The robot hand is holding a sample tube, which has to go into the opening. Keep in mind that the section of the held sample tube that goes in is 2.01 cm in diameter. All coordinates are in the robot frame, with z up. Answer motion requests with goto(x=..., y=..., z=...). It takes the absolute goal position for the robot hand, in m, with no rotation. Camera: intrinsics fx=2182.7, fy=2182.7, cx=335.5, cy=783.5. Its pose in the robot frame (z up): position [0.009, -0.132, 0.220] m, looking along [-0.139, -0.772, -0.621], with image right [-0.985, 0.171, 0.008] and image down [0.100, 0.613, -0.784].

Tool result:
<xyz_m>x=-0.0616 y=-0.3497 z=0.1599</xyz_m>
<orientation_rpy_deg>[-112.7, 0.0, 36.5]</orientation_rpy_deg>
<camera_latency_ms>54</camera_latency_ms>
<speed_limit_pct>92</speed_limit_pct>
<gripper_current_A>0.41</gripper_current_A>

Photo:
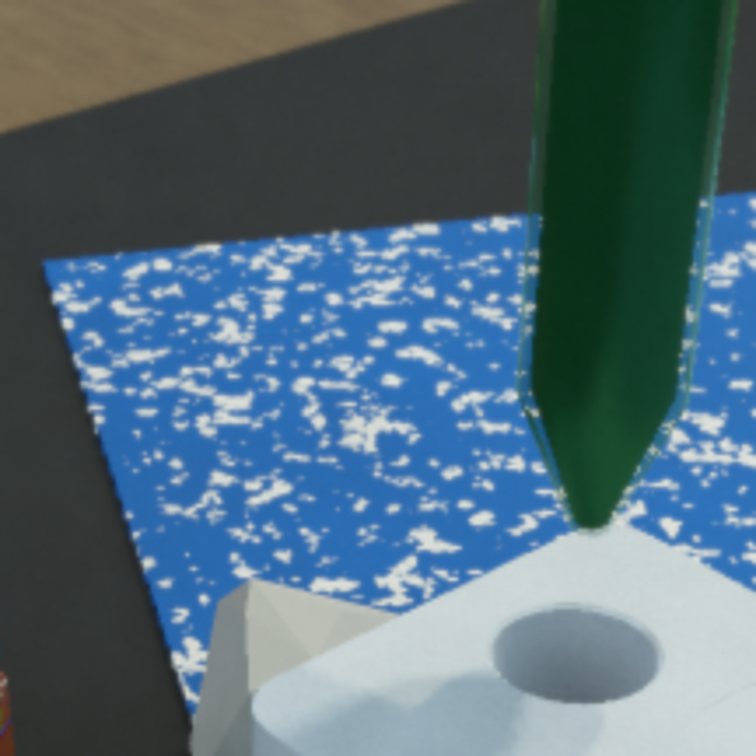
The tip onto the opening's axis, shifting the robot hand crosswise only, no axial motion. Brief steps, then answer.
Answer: Now at x=-0.0616 y=-0.3497 z=0.1599
Move by x=0.0004 y=-0.0002 z=0.0000
x: -0.0616 + 0.0004 = -0.0612
y: -0.3497 - 0.0002 = -0.3499
z: 0.1599 + 0.0000 = 0.1599
Answer: goto(x=-0.0612, y=-0.3499, z=0.1599)
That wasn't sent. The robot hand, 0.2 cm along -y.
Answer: goto(x=-0.0616, y=-0.3517, z=0.1599)
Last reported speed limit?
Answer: 92%
